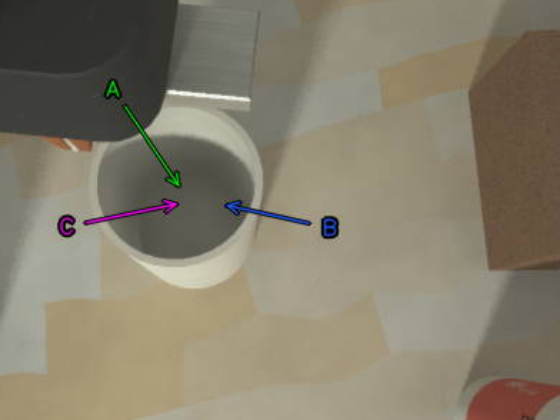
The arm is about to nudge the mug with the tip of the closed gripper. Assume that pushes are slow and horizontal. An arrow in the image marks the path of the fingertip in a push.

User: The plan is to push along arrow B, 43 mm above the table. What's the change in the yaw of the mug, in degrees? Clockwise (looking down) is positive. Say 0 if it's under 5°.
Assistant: 0
